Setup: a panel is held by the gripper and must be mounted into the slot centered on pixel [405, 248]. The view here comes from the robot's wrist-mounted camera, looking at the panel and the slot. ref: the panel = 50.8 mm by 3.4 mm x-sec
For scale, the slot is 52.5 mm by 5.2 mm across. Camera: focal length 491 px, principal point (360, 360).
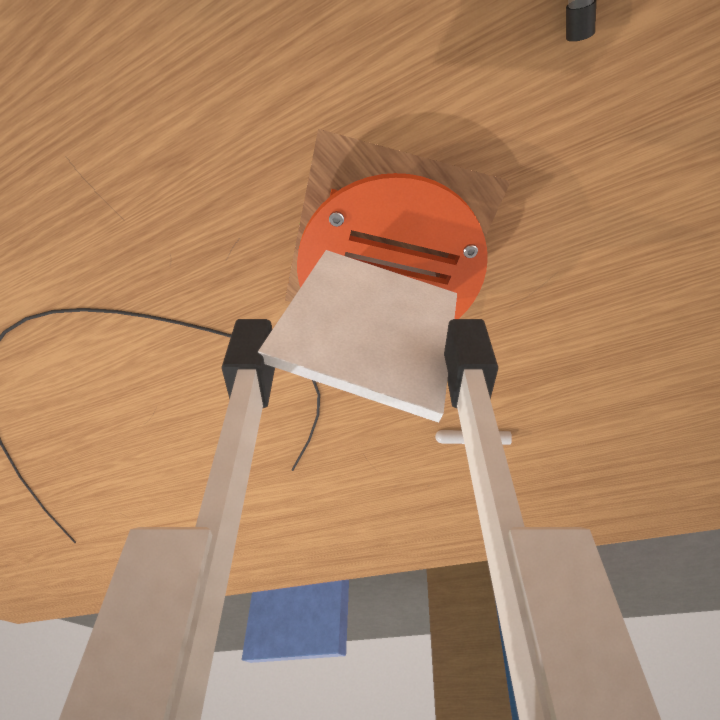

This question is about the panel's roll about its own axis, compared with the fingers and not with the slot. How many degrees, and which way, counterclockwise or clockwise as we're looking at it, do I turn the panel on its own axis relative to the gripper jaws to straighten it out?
14 degrees counterclockwise
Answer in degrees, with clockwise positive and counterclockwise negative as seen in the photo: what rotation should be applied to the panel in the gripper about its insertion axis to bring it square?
-14°
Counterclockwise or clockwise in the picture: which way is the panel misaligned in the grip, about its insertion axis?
clockwise
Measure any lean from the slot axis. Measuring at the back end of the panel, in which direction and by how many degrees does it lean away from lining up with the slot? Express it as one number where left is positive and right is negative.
+12°
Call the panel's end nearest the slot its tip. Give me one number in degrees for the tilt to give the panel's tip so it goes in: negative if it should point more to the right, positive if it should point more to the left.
+12°
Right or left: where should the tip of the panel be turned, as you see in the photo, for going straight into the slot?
left
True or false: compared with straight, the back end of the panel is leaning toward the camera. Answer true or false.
true
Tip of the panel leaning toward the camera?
No
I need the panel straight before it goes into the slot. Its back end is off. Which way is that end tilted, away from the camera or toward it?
Toward the camera.
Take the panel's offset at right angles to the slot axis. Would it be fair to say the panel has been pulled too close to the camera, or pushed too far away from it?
pulled
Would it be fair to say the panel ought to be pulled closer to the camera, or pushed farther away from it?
pushed
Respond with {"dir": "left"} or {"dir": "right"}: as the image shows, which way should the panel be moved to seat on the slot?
{"dir": "right"}
